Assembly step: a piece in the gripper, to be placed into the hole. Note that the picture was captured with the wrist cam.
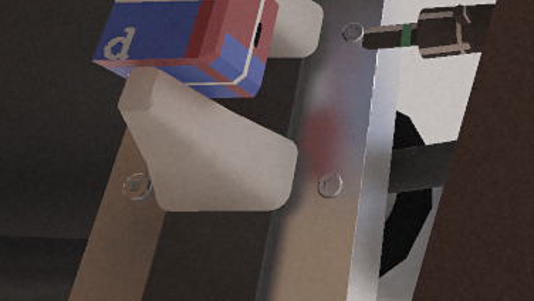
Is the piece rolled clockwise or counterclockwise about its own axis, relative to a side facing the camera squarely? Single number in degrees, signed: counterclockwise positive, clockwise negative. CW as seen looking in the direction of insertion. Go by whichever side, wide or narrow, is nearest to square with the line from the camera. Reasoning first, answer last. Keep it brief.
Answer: Across its tip, its midline runs from [362, 47] to [365, 30]
Square to the camera, that would run from [364, 48] to [363, 30]
So it's rolled about 28° clockwise
So: -28
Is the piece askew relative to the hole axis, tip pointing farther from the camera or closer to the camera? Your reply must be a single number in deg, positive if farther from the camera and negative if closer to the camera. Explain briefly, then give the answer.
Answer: Tip at [364, 39]
10 mm back along its center line: [426, 33]
If it were straight, that would be at [429, 37]
The difference has a component of 1.8 px closer to the camera
At about 1.22 px/mm, that's 1.8 / 1.22 = 1.5 mm
Its rear end leans asin(1.5 / 10) = 9° that way, so its tip points farther from the camera
So: 9
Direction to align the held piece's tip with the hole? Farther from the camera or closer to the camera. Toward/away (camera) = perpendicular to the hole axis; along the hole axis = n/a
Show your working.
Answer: Tip at [364, 39], hole at [257, 34]
Gap along the axis ≈ 19.2 mm
Pushed straight in, it lands at [239, 42]
Its miss has a component of 18.6 px closer to the camera
Scale that way ≈ 3.08 px/mm
Offset = 18.6 / 3.08 = 6.0 mm
So: farther
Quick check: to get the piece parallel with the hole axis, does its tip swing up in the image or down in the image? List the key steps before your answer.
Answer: Tip at [364, 39]
10 mm back along its center line: [426, 33]
If it were straight, that would be at [429, 37]
The difference has a component of 4.3 px up in the image
At about 6.64 px/mm, that's 4.3 / 6.64 = 0.6 mm
Its rear end leans asin(0.6 / 10) = 3° that way, so its tip points down in the image
So: up
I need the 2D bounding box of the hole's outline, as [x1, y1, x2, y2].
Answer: [253, 22, 262, 47]
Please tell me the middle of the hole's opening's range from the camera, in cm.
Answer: 10.8 cm
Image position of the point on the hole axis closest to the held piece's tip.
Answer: [375, 31]
